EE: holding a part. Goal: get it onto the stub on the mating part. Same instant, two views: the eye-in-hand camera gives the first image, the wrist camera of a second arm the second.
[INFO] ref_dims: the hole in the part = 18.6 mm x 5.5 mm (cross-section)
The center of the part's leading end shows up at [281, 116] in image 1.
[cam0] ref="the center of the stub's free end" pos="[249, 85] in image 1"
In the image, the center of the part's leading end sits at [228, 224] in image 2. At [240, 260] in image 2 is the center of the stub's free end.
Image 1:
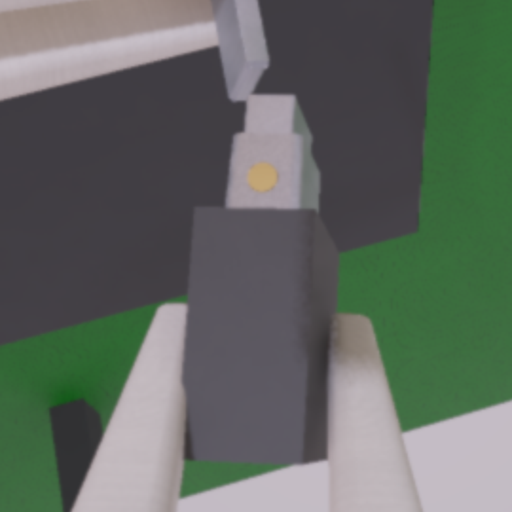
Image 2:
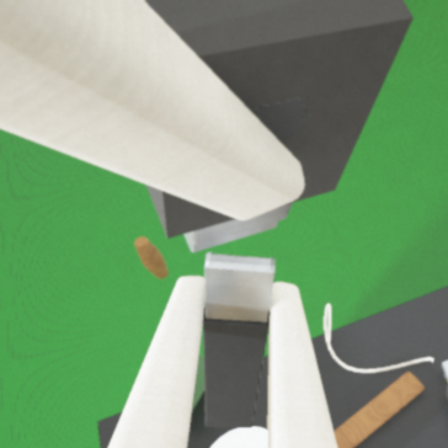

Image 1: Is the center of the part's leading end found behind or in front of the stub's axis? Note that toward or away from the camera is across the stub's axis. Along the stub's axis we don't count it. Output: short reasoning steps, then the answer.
Image 1: leading end at [281, 116], stub at [249, 85]
Image 2: leading end at [228, 224], stub at [240, 260]
Let g be the gap along the axis, d the offset away from image 1's camera, and s the offset to the right in image 1
s ≈ 5.3 mm
In image 1 it looks 7.1 mm out along the axis: 0.92 g + 0.39 d - 0.01 s = 7.1
In image 2 it looks -3.5 mm across the axis (right is positive): 0.95 d - 0.31 s = -3.5
Solving: g = 8.6 mm, d = -2.0 mm
=> In front
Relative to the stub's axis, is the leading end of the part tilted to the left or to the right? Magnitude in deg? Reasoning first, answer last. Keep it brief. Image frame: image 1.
Leading end at [281, 116]
50 mm back along its center line: [266, 361]
If it were straight, that would be at [328, 357]
The difference has a component of 61.3 px to the left
At about 5.14 px/mm, that's 61.3 / 5.14 = 11.9 mm
Its tail end leans asin(11.9 / 50) = 14° that way, so its leading end points to the right
=> Right, 14°
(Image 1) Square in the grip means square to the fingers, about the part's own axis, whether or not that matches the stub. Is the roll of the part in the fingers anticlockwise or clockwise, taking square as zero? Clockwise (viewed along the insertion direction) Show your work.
Across its leading end, its midline runs from [258, 116] to [304, 116]
Square in the fingers, that would run from [258, 114] to [304, 118]
So it's rolled about 12° anticlockwise
=> Anticlockwise
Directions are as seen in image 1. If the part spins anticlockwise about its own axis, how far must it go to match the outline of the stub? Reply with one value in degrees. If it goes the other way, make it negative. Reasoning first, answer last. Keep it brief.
Across its leading end, its midline runs from [258, 116] to [304, 116]
Matched to the stub, that would run from [259, 112] to [303, 120]
So it's rolled about 26° anticlockwise
=> -26
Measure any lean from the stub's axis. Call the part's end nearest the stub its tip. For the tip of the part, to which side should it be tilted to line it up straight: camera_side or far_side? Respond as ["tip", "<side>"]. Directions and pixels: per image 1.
["tip", "camera_side"]
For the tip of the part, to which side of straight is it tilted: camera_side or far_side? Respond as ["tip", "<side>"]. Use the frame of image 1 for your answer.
["tip", "far_side"]
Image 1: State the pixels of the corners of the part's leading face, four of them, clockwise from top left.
[246, 93], [294, 93], [312, 136], [269, 136]
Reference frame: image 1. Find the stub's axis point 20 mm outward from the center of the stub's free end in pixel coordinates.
[266, 177]
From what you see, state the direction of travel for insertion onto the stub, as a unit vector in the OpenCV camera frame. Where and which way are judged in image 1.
[-0.20, -0.97, 0.12]
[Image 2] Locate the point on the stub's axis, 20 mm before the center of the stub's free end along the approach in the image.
[244, 206]
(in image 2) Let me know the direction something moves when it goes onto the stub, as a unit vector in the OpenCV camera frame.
[-0.16, 0.56, 0.81]
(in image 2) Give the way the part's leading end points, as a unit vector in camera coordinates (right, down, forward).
[-0.21, 0.35, 0.91]
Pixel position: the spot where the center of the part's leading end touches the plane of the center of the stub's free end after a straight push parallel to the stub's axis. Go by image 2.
[228, 245]
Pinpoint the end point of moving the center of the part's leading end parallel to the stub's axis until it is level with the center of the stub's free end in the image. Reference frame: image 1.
[273, 77]
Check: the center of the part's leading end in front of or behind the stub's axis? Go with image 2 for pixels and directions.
Behind
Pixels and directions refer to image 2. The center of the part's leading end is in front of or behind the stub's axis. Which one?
Behind
